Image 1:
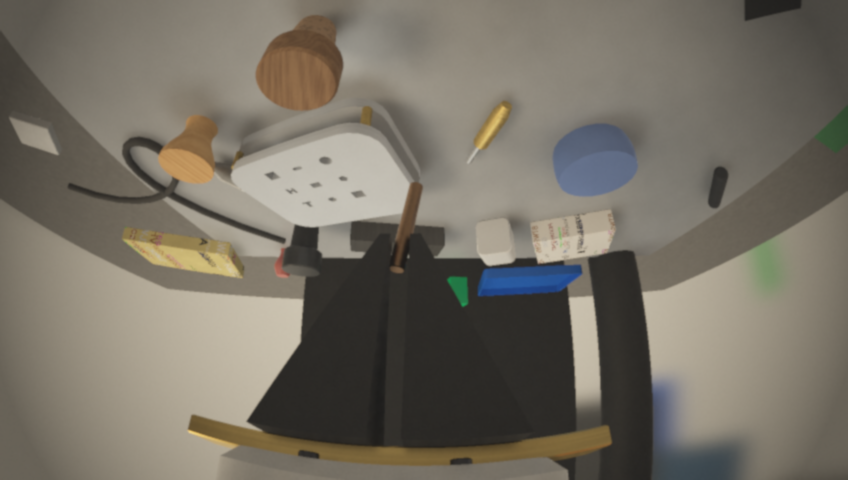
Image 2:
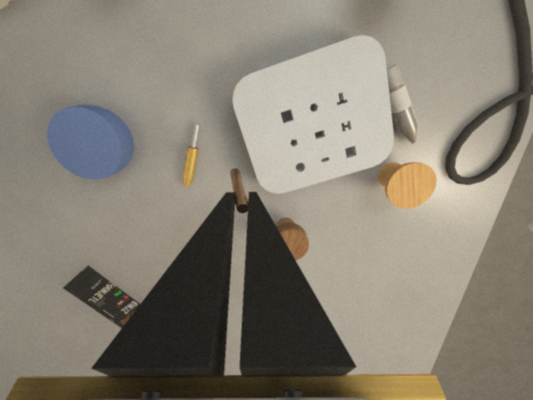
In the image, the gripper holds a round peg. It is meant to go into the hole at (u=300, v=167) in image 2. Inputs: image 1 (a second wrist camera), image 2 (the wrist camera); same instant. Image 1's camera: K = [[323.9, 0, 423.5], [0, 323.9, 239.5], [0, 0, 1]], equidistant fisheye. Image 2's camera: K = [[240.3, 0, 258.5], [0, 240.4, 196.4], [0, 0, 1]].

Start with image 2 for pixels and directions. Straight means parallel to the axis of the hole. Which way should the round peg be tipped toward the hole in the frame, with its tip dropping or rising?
dropping
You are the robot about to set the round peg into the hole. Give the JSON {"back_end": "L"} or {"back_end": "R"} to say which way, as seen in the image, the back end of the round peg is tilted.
{"back_end": "R"}
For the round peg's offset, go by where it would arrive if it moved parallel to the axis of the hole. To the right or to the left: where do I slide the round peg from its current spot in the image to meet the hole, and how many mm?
To the right, 45 mm
